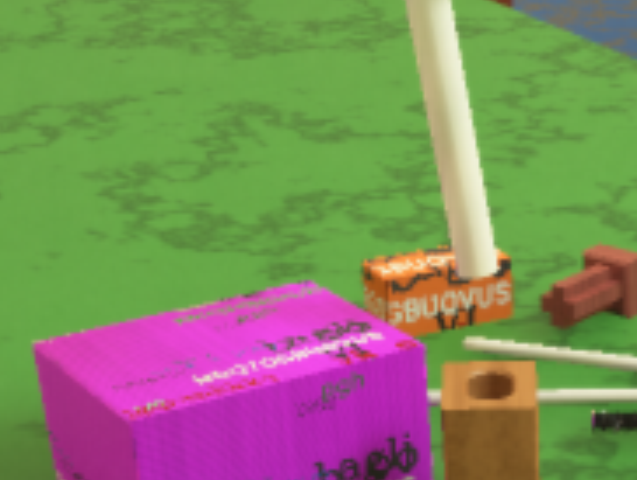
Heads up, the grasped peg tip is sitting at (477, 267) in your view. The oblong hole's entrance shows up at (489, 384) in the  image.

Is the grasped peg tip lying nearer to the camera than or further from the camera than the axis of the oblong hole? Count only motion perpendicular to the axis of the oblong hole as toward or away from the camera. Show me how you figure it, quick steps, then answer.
Tip at (477, 267), oblong hole at (489, 384)
Gap along the axis ≈ 13.0 mm
Pushed straight in, it lands at (479, 323)
Its miss has a component of 61.2 px further from the camera
Scale that way ≈ 1.73 px/mm
Offset = 61.2 / 1.73 = 35.4 mm
So: Further
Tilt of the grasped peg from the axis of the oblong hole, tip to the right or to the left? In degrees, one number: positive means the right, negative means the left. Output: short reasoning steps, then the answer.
Tip at (477, 267)
50 mm back along its center line: (434, 37)
If it were straight, that would be at (467, 35)
The difference has a component of 32.9 px to the left
At about 4.85 px/mm, that's 32.9 / 4.85 = 6.8 mm
Its tail end leans asin(6.8 / 50) = 8° that way, so its tip points to the right
So: 8
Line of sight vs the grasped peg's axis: 72°
